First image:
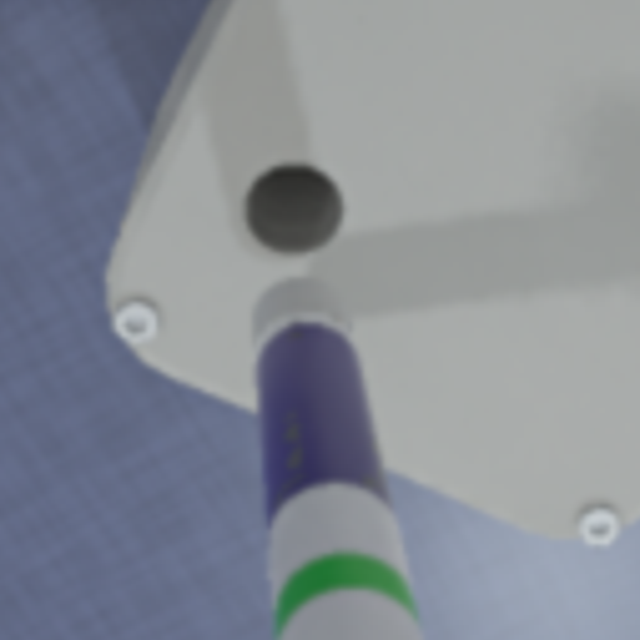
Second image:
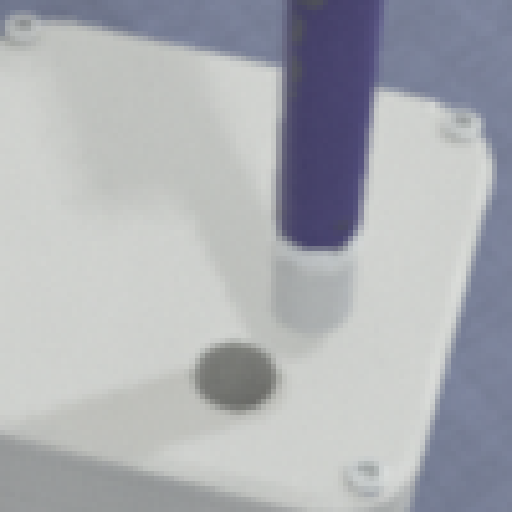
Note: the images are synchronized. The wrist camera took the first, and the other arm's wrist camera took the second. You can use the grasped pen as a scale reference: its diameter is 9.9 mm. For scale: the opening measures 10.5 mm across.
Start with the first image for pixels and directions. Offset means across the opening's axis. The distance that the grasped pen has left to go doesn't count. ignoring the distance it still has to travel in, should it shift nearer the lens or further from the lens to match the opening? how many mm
nearer the lens, 8.4 mm
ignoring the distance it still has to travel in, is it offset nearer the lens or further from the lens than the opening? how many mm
further from the lens, 8.4 mm
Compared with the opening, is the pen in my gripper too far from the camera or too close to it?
It's too far from the camera.
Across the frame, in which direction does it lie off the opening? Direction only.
right
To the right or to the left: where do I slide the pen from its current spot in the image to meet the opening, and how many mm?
To the left, 0.9 mm
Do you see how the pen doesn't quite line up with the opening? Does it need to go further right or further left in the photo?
It needs to go further left.
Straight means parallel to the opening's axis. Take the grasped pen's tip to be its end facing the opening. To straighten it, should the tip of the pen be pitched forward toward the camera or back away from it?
The tip should be pitched forward toward the camera.
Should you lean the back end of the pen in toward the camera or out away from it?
away
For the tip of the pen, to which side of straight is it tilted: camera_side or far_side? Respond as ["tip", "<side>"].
["tip", "far_side"]
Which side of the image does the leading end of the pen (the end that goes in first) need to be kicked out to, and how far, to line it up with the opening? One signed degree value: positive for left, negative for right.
-3°
